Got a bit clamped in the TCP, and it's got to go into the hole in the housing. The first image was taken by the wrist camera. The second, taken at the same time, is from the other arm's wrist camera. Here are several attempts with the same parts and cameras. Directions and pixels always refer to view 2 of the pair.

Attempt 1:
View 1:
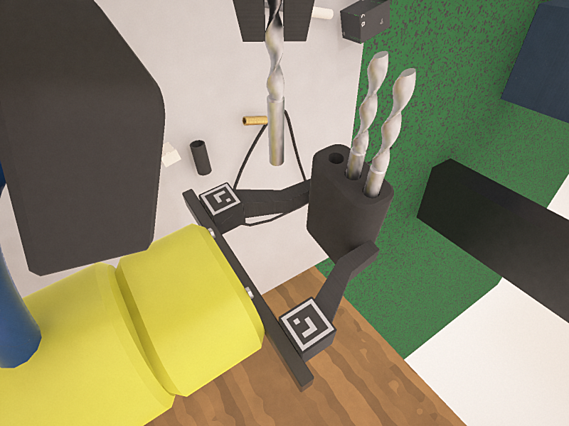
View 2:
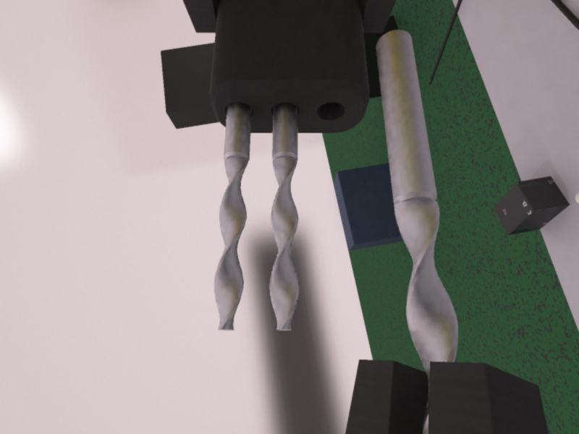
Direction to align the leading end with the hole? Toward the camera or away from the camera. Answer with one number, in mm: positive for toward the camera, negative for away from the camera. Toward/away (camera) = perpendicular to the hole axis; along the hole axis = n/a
-23.9
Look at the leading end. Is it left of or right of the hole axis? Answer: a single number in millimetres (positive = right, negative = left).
14.3
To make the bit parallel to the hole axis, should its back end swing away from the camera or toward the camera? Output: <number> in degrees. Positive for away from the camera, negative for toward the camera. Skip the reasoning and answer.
0.0
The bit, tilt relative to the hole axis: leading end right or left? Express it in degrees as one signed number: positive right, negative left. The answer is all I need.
0.0
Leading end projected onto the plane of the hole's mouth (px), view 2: (390, 22)
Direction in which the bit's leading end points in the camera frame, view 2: [0.00, -0.93, 0.35]

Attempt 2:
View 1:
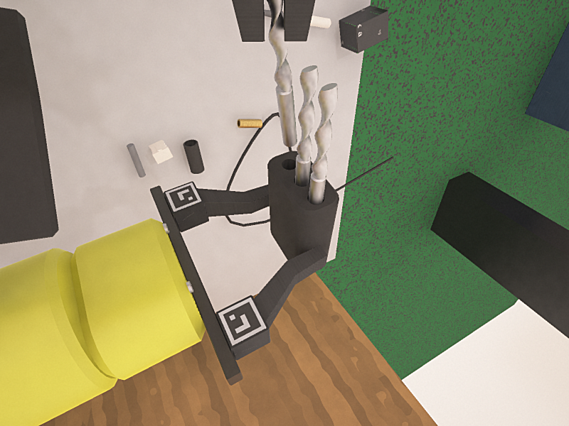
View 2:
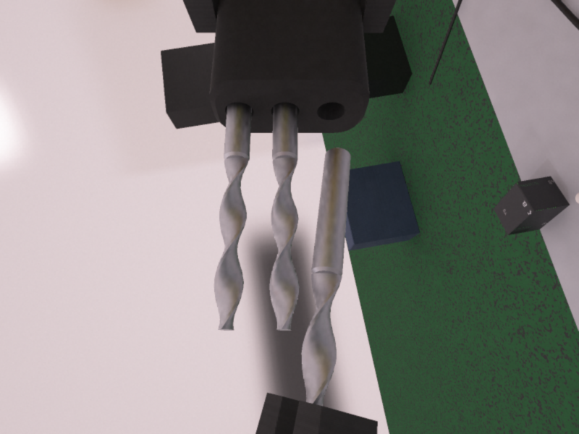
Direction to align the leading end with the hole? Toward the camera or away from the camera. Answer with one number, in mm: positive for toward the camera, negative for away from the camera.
1.1
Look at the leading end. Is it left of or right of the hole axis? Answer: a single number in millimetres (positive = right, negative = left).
1.1
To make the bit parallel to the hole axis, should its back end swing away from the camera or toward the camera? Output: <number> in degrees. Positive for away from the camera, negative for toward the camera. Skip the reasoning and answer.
11.4
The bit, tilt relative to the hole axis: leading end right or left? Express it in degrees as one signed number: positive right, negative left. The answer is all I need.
6.5
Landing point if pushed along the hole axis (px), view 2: (335, 113)
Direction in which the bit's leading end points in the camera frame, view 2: [0.14, -0.85, 0.51]
